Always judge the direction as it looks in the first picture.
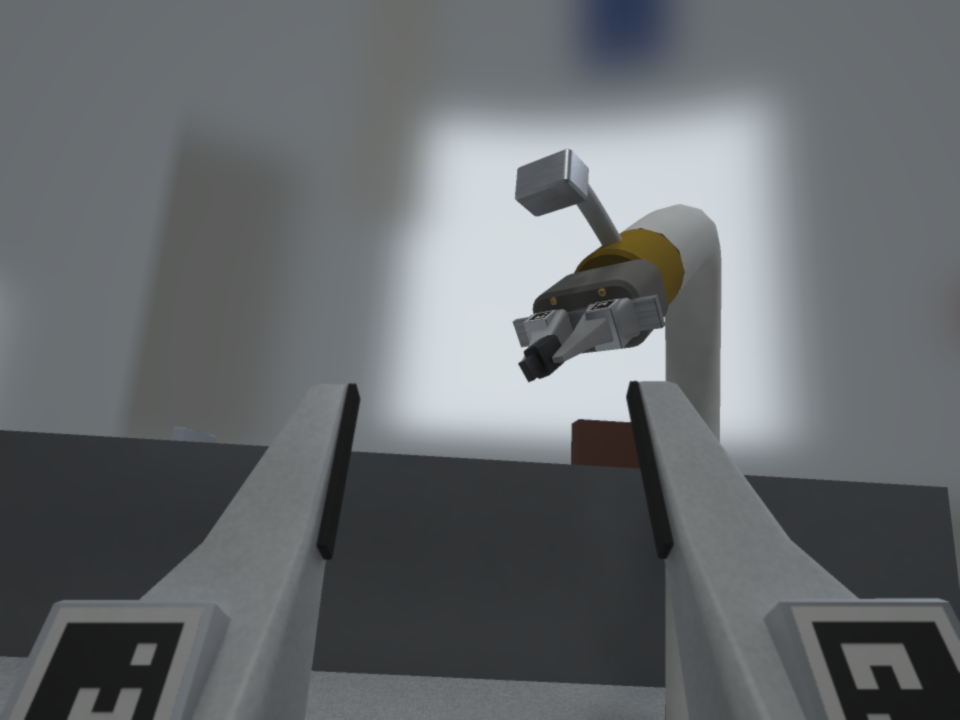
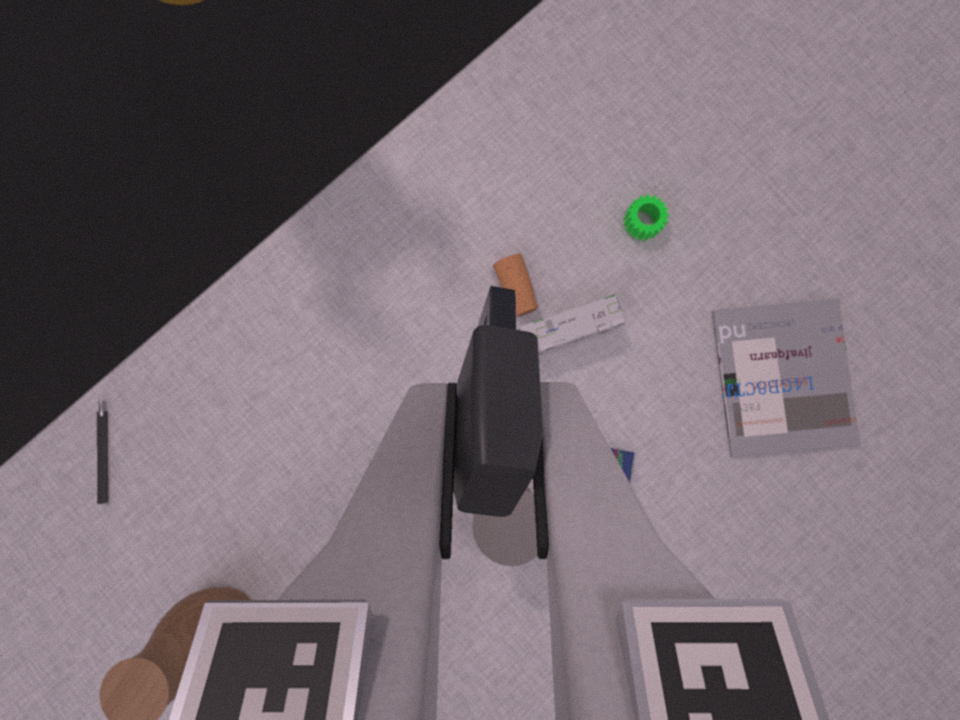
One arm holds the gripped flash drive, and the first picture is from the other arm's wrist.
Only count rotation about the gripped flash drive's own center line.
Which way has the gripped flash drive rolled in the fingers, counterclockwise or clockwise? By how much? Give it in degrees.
14 degrees counterclockwise
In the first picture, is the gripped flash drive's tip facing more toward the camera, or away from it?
toward
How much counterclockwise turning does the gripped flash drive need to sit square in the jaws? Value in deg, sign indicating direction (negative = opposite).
-14
